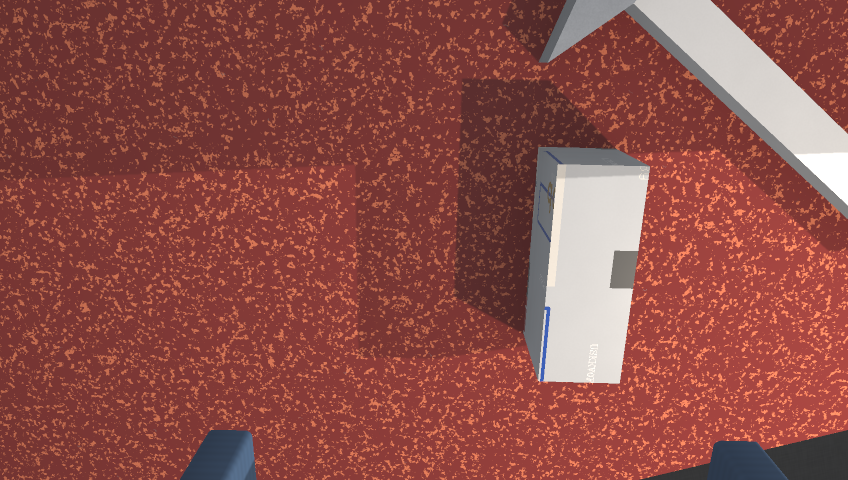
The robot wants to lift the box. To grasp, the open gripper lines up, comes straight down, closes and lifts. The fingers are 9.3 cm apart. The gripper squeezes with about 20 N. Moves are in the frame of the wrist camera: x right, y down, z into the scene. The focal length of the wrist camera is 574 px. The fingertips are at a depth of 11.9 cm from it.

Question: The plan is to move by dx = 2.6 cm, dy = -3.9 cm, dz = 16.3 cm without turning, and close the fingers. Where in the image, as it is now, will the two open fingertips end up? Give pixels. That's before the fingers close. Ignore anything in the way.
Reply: (404, 257) and (594, 260)

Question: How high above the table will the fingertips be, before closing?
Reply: 1.7 cm

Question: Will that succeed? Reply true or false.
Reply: false

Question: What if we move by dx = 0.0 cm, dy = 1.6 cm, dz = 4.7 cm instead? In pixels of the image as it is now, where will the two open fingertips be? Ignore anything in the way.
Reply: (303, 457) and (625, 465)

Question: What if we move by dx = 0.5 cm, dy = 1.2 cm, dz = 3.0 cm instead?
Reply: (308, 469) and (667, 477)

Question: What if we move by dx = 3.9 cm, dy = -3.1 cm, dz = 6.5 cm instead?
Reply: (435, 292) and (726, 297)

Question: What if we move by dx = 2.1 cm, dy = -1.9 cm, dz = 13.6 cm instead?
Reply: (393, 304) and (603, 308)

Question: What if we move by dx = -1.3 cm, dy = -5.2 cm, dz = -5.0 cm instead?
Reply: (27, 202) and (797, 213)
